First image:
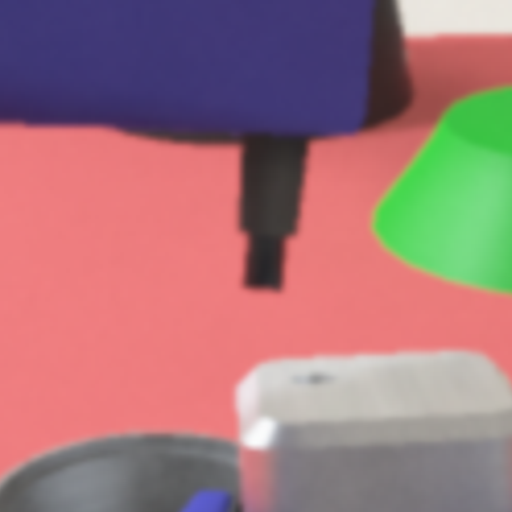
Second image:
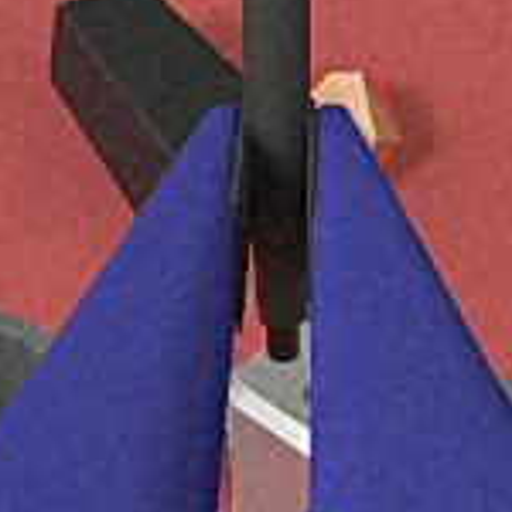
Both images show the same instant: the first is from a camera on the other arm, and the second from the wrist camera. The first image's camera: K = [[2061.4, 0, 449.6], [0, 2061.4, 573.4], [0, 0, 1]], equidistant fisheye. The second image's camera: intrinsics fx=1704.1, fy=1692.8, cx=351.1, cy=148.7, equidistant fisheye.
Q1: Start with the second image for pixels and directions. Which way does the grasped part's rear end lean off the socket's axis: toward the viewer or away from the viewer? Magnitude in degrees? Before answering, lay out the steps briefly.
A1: Tip at (283, 354)
30 mm back along its center line: (278, 121)
If it were straight, that would be at (274, 145)
The difference has a component of 27.4 px away from the viewer
At about 5.1 px/mm, that's 27.4 / 5.1 = 5.4 mm
Its rear end leans asin(5.4 / 30) = 10° that way, so its tip points toward the viewer
Answer: away, 10°
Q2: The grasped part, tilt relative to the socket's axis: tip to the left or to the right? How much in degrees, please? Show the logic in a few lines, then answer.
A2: Tip at (283, 354)
30 mm back along its center line: (278, 121)
If it were straight, that would be at (274, 145)
The difference has a component of 4.4 px to the right
At about 9.22 px/mm, that's 4.4 / 9.22 = 0.5 mm
Its rear end leans asin(0.5 / 30) = 1° that way, so its tip points to the left
Answer: left, 1°
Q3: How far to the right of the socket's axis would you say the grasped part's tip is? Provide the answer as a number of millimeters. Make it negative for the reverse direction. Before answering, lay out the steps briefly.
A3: Tip at (283, 354), socket at (320, 394)
Gap along the axis ≈ 8.5 mm
Pushed straight in, it lands at (286, 407)
Its miss has a component of 35.3 px to the left
Scale that way ≈ 8.25 px/mm
Offset = 35.3 / 8.25 = 4.3 mm
Answer: -4.3
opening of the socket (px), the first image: (314, 378)
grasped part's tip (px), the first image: (262, 290)
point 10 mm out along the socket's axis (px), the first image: (309, 274)
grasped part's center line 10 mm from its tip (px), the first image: (271, 185)
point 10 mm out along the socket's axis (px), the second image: (319, 333)
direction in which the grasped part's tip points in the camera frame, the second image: [0.00, 0.91, 0.41]
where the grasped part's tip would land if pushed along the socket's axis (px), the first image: (266, 378)
